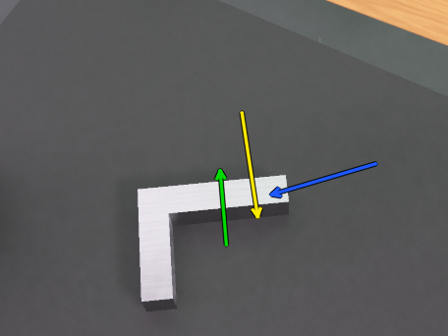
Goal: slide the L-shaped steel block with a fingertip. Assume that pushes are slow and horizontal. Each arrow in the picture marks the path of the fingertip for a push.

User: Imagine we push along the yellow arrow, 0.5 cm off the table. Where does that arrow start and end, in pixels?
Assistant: From (241, 112) to (257, 216)

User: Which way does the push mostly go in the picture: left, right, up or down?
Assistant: down

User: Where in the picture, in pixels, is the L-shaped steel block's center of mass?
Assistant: (193, 224)

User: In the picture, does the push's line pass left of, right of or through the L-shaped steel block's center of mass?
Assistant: Right of it

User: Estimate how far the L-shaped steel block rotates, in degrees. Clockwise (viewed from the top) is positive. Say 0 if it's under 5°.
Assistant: 27
